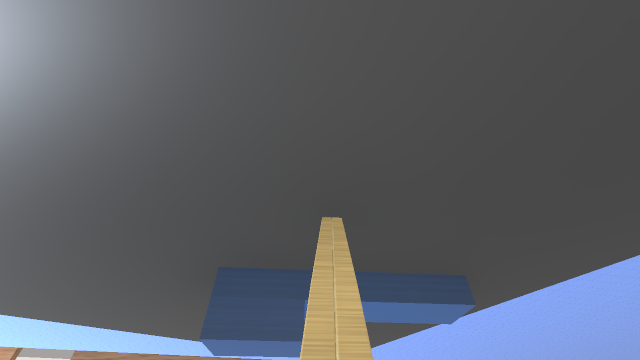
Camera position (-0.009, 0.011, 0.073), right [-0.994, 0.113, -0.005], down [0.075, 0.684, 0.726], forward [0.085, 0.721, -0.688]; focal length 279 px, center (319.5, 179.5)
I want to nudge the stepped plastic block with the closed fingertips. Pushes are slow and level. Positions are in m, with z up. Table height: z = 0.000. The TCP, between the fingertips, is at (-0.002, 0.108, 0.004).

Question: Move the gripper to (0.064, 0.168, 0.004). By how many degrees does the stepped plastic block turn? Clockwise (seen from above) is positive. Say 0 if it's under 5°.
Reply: -13
